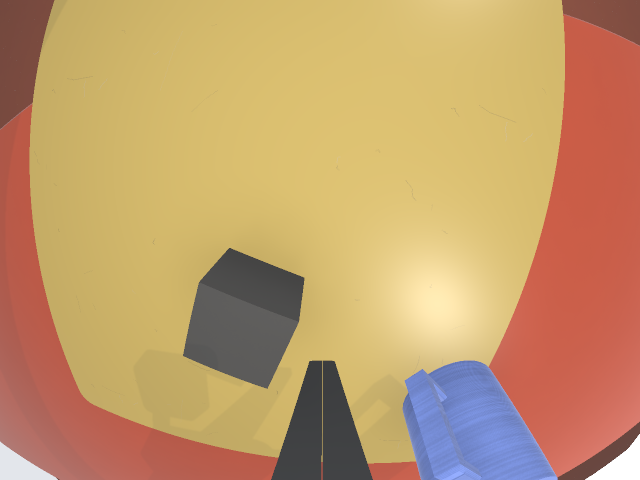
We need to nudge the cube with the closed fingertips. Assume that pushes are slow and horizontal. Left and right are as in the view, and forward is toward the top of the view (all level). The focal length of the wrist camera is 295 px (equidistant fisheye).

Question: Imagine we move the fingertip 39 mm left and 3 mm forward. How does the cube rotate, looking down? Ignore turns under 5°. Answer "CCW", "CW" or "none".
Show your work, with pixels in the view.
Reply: The push goes from (322, 363) to (234, 354).
In the view, it goes mostly left.
The center of mass is at (245, 316). Projected to the push's height, it's at (238, 333).
The push's line passes below the center of mass.
Pushing left, below the center of mass, turns it clockwise.
Answer: CW
